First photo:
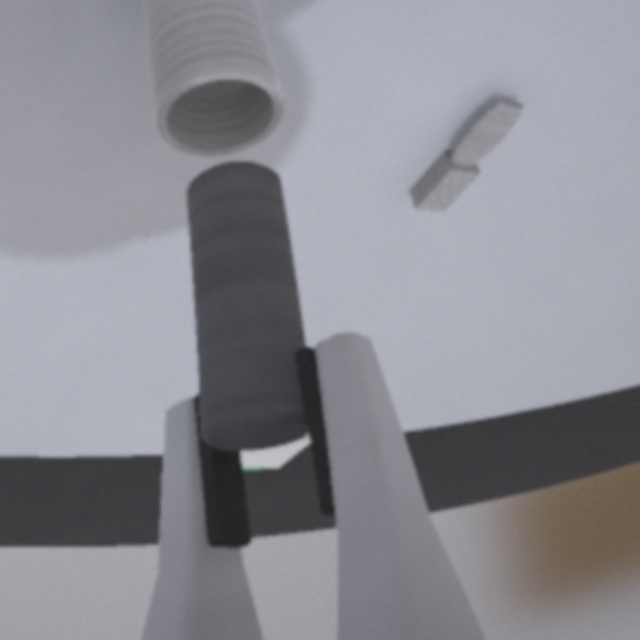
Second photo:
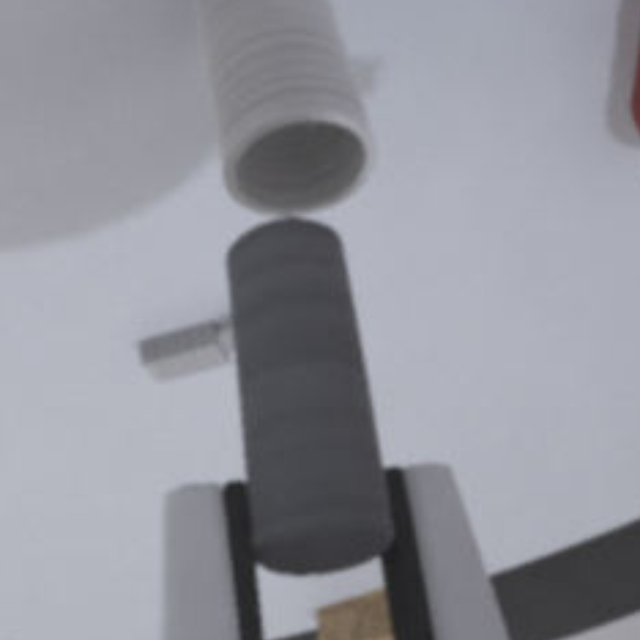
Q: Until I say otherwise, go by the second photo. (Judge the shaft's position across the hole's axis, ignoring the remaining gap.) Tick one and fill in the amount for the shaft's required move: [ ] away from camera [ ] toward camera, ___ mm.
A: Toward camera, 3.6 mm

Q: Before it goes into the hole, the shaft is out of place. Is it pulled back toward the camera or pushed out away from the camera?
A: Pushed out

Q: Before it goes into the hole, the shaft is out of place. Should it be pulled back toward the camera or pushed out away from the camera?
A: Pulled back

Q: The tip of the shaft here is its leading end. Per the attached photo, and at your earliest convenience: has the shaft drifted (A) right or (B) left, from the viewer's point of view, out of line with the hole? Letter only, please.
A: B

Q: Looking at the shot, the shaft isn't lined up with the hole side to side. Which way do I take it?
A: Right

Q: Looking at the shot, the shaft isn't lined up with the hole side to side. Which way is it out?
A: Left

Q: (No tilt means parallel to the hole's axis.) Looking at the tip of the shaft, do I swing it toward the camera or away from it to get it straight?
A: Toward

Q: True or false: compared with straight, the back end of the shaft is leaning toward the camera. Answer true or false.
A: true
